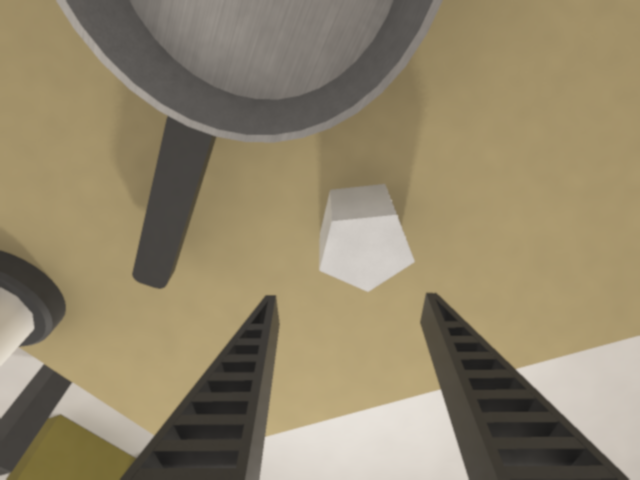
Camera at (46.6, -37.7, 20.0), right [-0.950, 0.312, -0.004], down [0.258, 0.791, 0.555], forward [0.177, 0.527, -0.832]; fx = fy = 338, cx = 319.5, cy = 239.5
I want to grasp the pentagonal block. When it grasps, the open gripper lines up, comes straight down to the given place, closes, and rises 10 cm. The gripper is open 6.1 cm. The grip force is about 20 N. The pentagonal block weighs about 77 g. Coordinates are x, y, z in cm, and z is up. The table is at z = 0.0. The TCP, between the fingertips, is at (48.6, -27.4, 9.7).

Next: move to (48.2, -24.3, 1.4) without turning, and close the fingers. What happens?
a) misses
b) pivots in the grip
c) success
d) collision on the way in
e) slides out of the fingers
c

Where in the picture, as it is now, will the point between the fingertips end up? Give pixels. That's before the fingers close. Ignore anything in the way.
(359, 249)

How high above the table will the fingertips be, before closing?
1.4 cm
